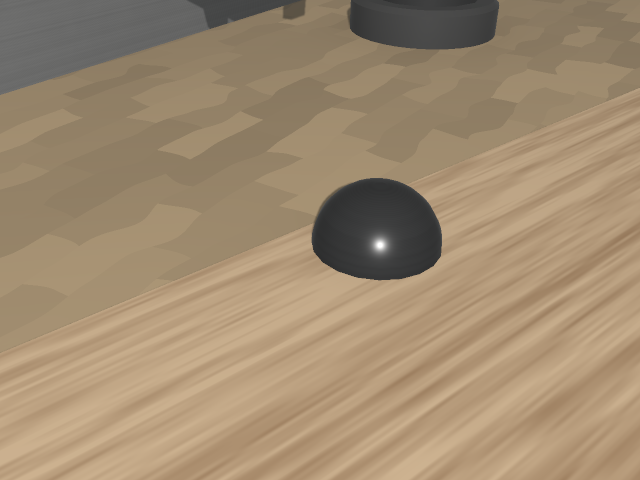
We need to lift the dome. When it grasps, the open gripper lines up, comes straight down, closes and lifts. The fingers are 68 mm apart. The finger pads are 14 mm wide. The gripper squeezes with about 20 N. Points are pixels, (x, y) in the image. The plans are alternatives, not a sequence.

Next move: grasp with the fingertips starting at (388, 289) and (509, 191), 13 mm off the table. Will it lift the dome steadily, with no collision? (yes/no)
no

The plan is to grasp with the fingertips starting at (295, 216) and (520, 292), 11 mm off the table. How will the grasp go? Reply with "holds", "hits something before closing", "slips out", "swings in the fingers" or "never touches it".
slips out
